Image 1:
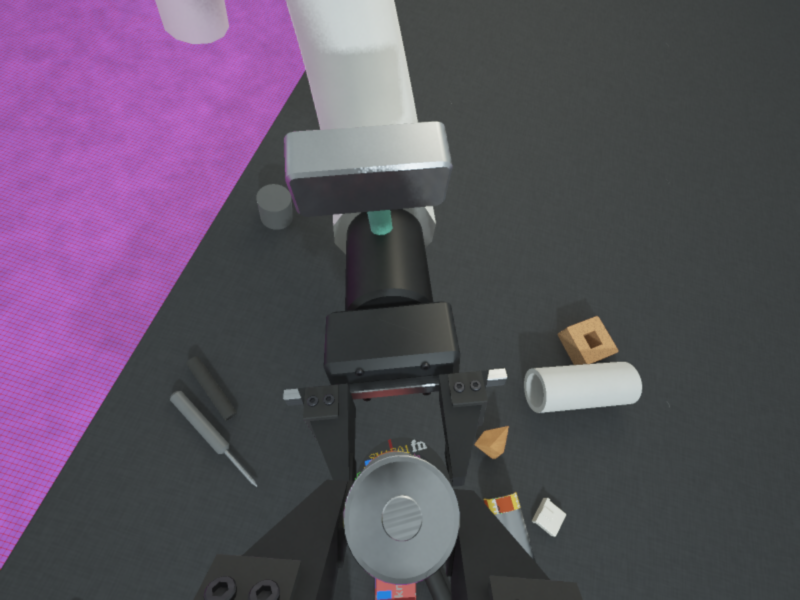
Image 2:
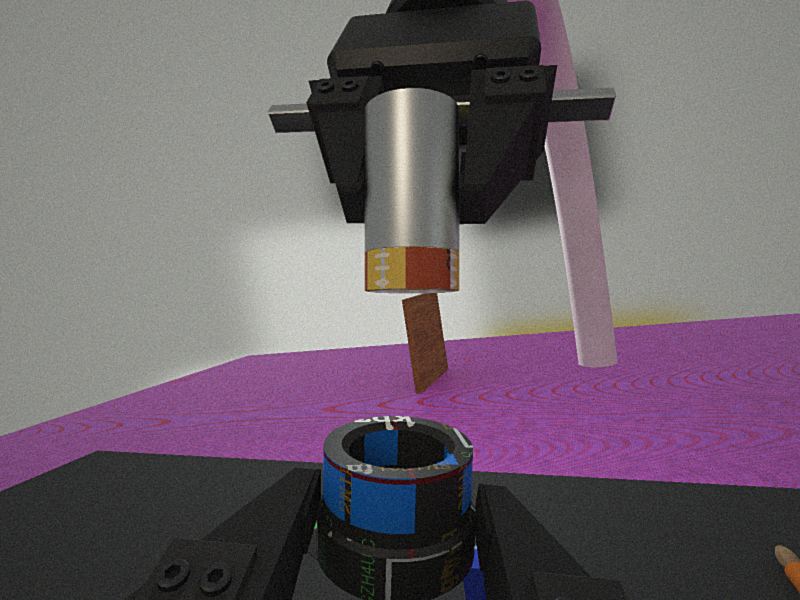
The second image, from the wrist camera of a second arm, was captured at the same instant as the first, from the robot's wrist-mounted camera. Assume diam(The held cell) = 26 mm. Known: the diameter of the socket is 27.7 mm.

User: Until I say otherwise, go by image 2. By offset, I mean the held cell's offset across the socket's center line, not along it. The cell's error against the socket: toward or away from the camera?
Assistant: Away

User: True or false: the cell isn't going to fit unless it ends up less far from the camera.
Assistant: True

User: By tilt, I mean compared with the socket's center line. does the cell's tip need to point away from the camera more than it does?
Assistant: yes

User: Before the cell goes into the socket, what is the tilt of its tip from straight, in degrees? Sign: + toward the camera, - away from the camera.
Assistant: +5.3°

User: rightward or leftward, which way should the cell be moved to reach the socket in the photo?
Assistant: leftward

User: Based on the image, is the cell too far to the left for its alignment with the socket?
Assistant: No

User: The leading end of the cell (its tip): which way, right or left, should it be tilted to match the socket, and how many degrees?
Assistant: Left, 1.8°

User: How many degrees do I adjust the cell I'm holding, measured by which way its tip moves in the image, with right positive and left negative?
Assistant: -1.8°
